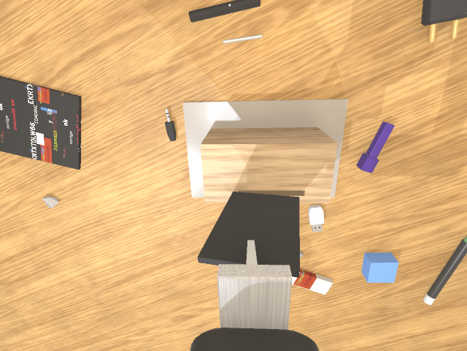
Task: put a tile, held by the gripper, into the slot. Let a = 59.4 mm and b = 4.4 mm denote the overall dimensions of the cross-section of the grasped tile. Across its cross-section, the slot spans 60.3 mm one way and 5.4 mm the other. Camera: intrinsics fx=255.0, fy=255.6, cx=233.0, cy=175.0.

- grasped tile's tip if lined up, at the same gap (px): (271, 196)
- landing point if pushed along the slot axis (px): (264, 193)
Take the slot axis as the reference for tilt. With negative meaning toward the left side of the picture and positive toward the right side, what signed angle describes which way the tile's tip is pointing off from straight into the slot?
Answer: +10°
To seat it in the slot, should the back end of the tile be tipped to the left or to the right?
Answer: right
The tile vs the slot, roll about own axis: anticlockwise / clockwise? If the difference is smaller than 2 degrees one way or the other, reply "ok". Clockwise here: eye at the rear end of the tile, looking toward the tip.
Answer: ok
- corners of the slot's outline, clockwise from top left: (238, 190), (305, 190), (304, 196), (238, 195)
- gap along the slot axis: 6 mm
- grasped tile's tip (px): (265, 196)
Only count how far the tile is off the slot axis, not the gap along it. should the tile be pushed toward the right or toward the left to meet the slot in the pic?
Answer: toward the right
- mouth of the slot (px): (271, 193)
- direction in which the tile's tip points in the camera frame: [0.23, -0.38, 0.90]
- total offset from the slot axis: 6 mm
